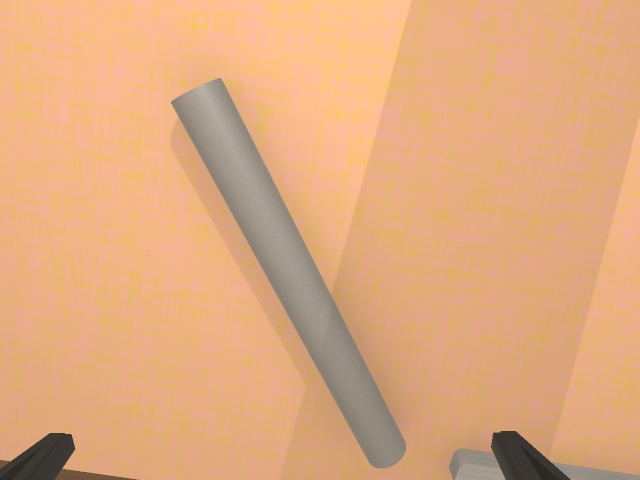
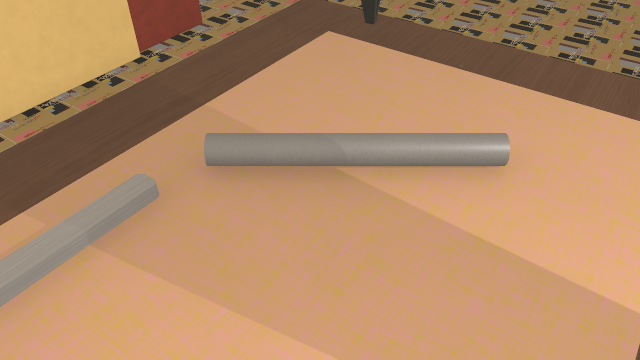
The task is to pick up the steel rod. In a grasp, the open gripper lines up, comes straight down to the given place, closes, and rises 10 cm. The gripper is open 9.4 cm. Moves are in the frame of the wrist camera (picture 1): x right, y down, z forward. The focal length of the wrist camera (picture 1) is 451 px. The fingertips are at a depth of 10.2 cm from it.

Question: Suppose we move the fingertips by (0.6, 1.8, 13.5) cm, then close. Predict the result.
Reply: It swings in the fingers, since they grip too far from its center of mass.

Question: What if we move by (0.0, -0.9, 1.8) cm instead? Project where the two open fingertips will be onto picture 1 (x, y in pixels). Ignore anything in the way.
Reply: (111, 375) and (465, 373)

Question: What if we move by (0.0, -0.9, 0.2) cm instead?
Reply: (80, 397) and (487, 395)

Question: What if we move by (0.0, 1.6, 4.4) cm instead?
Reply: (148, 428) and (439, 427)

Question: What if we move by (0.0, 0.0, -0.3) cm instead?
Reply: (66, 447) and (496, 445)

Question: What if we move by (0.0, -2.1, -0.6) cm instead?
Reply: (59, 355) and (502, 352)
